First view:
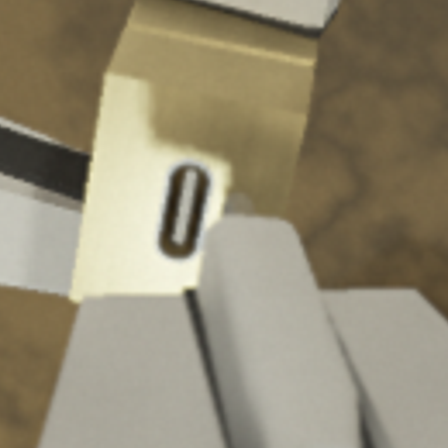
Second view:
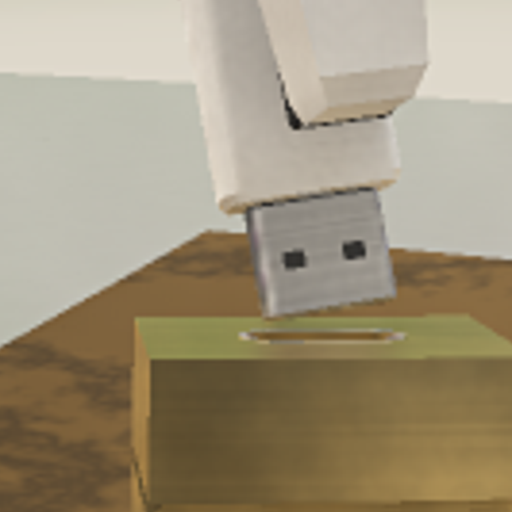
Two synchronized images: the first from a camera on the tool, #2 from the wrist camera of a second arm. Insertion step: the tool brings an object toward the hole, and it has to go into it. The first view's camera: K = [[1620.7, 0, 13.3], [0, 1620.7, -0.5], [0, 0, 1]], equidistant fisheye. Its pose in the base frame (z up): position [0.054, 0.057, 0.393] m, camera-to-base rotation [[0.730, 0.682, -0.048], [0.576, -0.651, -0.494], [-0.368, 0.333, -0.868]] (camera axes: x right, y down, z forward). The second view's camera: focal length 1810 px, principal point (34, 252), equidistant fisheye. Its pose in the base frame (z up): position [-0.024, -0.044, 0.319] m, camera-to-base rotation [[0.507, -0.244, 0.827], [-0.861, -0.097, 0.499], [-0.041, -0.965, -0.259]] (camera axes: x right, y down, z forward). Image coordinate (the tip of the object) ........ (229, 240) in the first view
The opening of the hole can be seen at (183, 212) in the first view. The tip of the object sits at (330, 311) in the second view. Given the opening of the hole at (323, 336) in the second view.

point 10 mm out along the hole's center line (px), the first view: (163, 284)
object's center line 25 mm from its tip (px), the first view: (277, 409)
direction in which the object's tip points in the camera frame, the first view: [0.00, -0.29, 0.96]
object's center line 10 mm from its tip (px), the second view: (301, 149)
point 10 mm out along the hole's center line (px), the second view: (326, 164)
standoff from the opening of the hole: 1 mm
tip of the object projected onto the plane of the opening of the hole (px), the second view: (330, 325)
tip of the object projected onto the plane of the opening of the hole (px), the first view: (231, 234)
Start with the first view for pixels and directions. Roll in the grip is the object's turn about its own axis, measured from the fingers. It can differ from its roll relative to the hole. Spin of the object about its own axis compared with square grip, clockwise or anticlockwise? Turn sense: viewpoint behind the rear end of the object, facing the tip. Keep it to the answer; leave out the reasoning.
clockwise
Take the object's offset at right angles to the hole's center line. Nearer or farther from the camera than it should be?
farther
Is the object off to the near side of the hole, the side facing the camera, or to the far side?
far
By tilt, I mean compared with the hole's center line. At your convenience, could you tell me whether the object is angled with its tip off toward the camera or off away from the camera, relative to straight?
Away
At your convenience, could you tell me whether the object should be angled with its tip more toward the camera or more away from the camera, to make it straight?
Toward
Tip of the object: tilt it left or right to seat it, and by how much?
Right by 12.0°
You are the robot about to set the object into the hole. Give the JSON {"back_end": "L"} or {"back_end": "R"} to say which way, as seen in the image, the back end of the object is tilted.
{"back_end": "R"}
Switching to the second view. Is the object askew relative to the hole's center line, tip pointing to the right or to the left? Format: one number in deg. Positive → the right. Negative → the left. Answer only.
11.1
